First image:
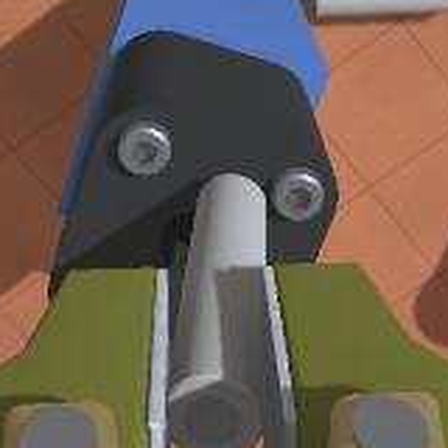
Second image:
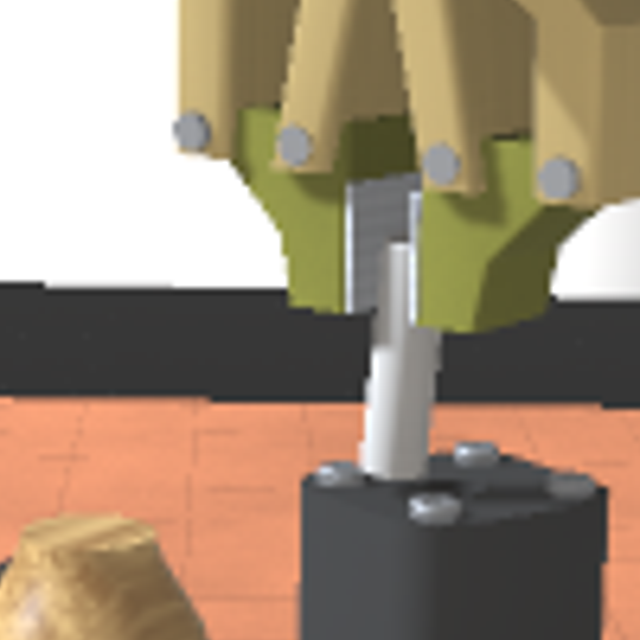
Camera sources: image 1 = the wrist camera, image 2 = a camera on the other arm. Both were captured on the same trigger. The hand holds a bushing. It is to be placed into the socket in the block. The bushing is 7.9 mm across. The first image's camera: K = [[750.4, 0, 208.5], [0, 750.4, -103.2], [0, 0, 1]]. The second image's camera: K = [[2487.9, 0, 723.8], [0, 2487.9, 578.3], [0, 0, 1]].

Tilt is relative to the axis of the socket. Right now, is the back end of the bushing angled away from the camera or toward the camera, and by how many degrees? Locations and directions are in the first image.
Toward the camera, 1.5 degrees
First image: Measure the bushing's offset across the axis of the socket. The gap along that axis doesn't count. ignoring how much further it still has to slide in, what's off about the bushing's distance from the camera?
it's too close
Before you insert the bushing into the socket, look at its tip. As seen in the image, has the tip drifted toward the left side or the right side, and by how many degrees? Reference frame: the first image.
The right side, 6.2 degrees
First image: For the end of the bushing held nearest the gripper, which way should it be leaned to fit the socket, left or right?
right
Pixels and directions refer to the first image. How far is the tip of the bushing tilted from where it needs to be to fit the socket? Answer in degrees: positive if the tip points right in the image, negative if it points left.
+6.2°
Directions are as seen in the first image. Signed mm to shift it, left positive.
5 mm
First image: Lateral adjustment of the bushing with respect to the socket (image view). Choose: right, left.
Left
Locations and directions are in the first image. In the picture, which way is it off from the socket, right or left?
right
